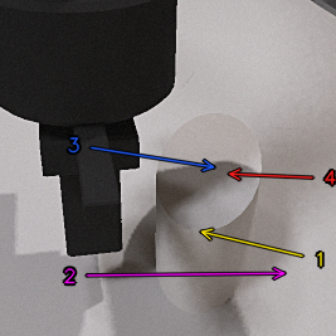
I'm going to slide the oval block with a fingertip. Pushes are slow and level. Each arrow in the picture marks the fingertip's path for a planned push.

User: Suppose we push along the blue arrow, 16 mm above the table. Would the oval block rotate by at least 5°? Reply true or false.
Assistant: true
